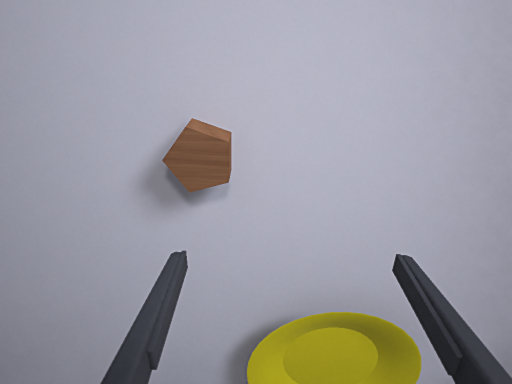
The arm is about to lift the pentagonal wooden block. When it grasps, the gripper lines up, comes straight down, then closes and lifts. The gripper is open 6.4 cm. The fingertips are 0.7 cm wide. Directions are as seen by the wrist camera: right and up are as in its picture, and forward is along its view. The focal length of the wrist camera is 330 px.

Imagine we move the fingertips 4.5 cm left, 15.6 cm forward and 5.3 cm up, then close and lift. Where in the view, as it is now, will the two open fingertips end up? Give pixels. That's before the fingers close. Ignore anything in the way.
(171, 151) and (253, 152)

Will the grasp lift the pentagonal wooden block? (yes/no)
no

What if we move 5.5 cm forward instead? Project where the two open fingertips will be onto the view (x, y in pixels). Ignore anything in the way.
(211, 235) and (345, 237)

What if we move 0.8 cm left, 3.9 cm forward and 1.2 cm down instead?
(186, 267) and (335, 269)

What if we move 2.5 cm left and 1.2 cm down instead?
(108, 297) and (314, 301)

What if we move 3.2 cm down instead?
(187, 360) and (393, 363)
